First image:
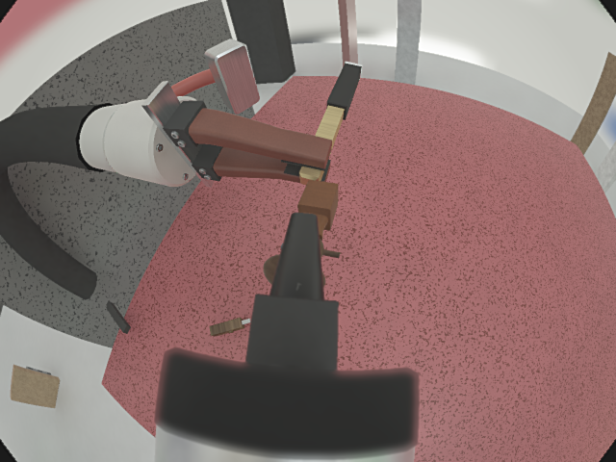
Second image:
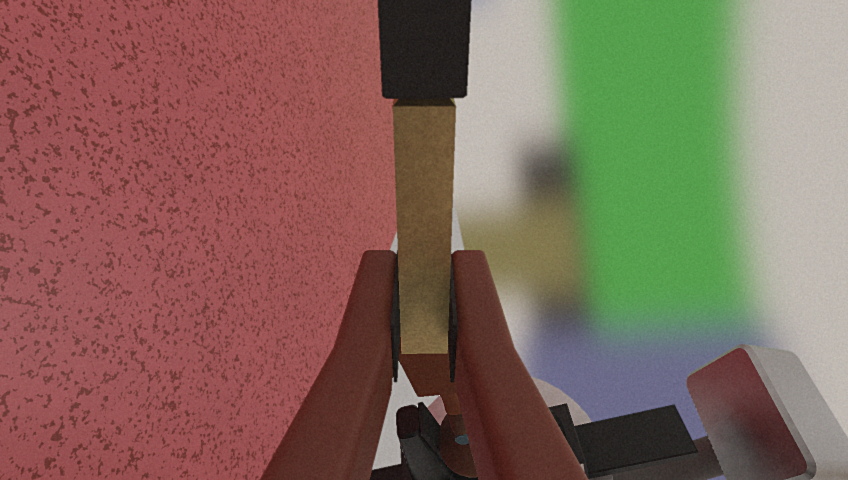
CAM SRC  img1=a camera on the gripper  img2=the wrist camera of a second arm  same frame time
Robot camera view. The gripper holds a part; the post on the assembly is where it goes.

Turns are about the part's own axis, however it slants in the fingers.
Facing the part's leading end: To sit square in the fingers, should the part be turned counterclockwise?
Yes

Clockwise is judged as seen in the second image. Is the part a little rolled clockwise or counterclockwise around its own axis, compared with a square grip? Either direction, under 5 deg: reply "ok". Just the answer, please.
Clockwise

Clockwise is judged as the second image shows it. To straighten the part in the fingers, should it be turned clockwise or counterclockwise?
Counterclockwise

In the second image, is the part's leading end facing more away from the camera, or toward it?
Toward

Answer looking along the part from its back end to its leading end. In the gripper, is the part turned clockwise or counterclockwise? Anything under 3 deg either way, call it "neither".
Counterclockwise
